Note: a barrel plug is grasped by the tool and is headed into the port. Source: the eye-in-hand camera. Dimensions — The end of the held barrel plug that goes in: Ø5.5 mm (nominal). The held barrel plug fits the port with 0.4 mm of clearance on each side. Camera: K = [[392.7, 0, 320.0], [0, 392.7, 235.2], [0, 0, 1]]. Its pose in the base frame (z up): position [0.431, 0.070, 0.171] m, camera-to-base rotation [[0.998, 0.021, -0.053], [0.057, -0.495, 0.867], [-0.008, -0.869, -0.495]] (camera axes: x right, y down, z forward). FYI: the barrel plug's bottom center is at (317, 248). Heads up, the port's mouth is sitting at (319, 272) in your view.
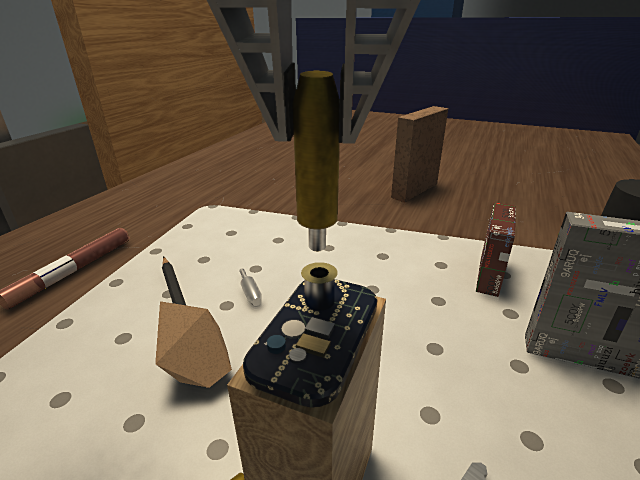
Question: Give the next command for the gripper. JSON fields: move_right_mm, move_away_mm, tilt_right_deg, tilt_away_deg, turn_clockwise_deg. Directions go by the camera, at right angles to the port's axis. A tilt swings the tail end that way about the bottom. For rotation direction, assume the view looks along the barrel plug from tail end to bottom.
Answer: {"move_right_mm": 0.5, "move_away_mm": 1.3, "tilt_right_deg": 0, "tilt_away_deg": 4, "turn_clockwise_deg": 0}

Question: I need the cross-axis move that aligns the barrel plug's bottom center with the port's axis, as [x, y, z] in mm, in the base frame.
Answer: [0.4, 1.4, 0.0]

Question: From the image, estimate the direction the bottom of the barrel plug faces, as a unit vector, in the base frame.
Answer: [-0.01, 0.07, -1.00]

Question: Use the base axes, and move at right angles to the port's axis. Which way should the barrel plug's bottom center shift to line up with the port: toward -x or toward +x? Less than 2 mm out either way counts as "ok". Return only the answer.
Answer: ok
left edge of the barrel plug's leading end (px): (311, 248)
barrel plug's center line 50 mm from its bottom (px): (316, 82)
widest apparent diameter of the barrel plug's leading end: 12 px
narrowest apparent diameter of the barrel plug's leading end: 7 px
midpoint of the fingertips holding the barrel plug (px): (316, 134)
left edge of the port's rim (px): (309, 272)
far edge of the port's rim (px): (319, 267)
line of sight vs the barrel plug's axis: 54.6 degrees
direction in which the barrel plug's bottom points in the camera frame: [0.00, 0.83, 0.55]
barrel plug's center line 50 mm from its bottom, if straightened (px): (315, 79)
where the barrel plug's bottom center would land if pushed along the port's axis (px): (317, 274)
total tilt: 3.8 degrees
